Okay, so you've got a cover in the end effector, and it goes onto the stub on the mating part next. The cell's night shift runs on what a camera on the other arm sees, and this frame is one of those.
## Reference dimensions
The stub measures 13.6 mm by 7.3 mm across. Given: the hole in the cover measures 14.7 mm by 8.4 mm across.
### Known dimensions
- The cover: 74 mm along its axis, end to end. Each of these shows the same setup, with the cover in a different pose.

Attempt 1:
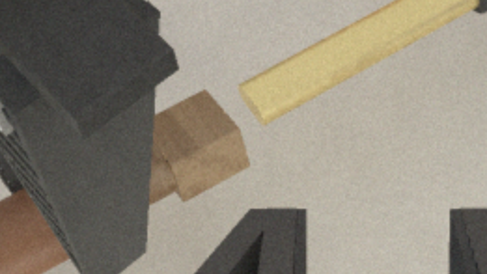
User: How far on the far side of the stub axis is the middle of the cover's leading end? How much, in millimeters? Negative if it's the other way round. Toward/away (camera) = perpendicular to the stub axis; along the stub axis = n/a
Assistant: -1
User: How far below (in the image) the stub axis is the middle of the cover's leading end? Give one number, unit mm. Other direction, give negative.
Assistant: 2
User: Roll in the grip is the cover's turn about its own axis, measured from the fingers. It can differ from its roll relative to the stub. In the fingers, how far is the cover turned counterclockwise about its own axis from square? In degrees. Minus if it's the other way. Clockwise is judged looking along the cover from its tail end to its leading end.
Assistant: 15
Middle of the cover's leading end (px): x=227, y=127
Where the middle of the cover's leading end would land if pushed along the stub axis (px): x=255, y=111

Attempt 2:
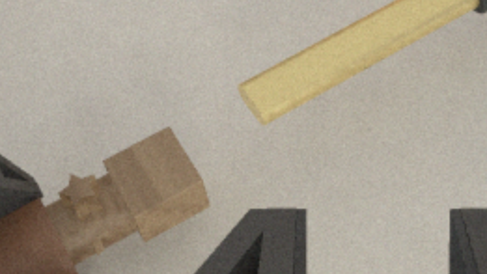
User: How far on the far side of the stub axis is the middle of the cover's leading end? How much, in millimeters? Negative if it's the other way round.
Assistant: 9
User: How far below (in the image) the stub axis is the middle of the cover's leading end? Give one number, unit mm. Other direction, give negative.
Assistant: 6
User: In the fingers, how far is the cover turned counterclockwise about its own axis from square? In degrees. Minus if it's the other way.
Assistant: 25
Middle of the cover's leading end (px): x=189, y=166
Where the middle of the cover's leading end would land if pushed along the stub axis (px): x=255, y=129

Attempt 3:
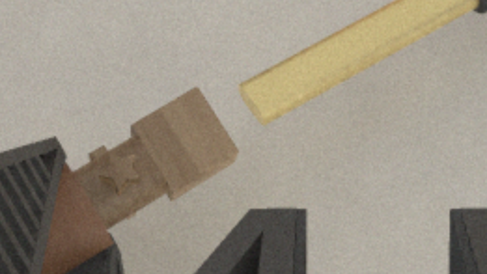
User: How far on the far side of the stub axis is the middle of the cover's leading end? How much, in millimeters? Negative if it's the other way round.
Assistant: 0
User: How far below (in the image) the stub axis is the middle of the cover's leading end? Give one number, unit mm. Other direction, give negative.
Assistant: 0
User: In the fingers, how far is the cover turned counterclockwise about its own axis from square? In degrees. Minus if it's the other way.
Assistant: 26
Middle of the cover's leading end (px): x=216, y=124
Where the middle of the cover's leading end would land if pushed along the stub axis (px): x=250, y=105
